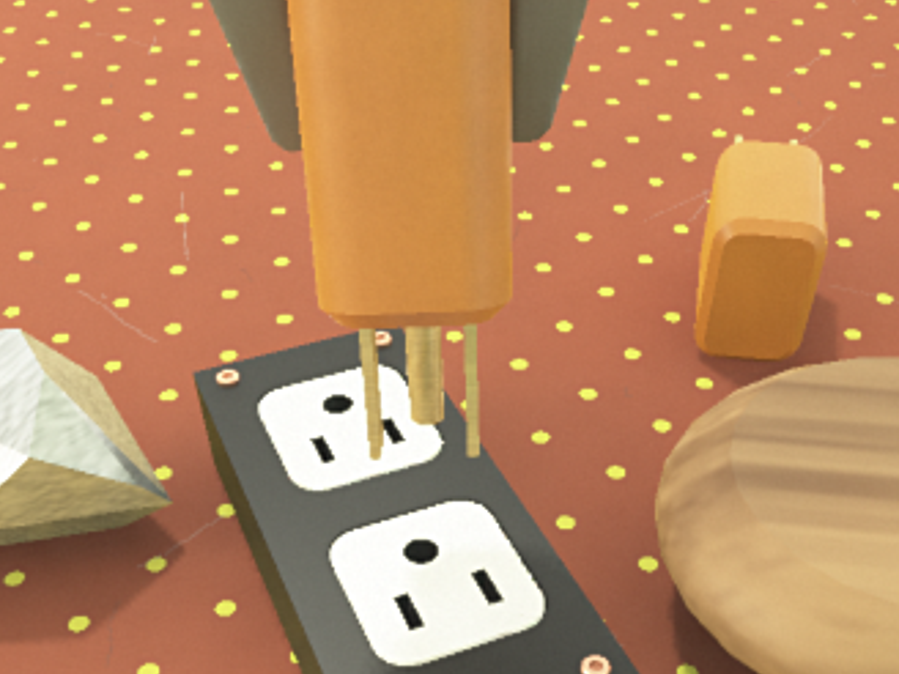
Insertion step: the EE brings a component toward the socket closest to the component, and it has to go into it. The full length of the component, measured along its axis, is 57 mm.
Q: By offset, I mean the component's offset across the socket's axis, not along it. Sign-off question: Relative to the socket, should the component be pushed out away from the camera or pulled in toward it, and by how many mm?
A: In toward the camera, 2.2 mm
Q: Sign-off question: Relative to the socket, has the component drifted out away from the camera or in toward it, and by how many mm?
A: Out away from the camera, 2.2 mm
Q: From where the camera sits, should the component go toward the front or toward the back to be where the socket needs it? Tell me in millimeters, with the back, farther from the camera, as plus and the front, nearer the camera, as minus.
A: -2.2 mm
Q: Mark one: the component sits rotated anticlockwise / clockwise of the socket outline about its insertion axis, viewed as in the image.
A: clockwise
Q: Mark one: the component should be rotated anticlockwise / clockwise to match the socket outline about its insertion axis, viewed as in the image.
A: anticlockwise
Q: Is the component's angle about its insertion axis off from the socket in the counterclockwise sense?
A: No.
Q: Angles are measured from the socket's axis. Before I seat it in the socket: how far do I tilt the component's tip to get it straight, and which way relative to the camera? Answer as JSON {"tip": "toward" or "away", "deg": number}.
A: {"tip": "away", "deg": 18}
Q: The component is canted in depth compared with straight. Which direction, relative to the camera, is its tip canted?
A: Toward the camera
